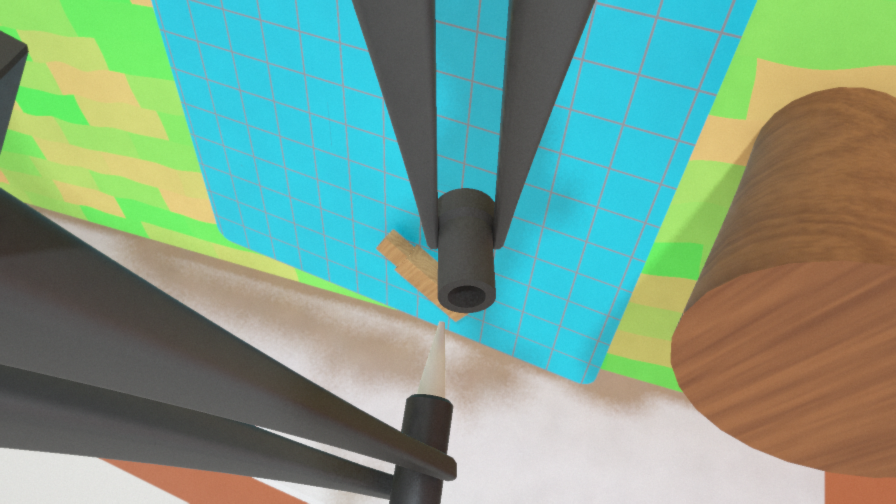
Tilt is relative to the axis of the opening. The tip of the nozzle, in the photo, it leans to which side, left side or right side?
right

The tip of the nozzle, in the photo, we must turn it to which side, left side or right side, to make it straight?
left

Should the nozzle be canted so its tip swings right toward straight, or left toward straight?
Left

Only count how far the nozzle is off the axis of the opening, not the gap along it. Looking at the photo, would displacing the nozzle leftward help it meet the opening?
No

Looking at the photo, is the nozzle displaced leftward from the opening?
Yes

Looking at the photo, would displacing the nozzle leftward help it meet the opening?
No

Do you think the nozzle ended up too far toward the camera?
No

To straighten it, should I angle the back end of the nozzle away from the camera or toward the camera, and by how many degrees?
Toward the camera, 14 degrees

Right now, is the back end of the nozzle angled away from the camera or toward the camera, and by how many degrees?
Away from the camera, 14 degrees

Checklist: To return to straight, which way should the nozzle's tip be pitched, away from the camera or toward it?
The tip should be pitched 14° away from the camera.
